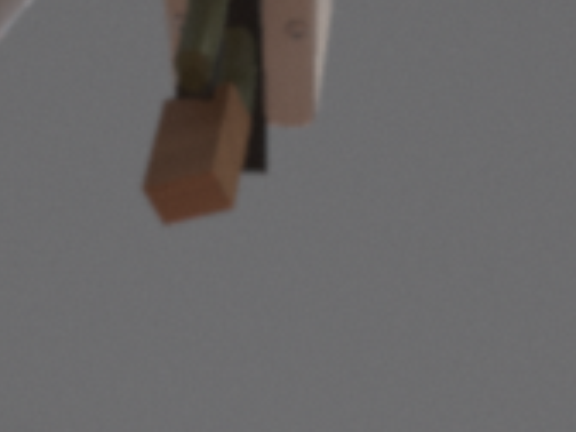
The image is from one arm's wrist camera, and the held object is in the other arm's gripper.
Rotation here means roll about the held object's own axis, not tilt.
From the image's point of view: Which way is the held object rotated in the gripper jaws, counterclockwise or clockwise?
counterclockwise
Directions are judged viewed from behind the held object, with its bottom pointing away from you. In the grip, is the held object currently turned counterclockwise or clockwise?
clockwise
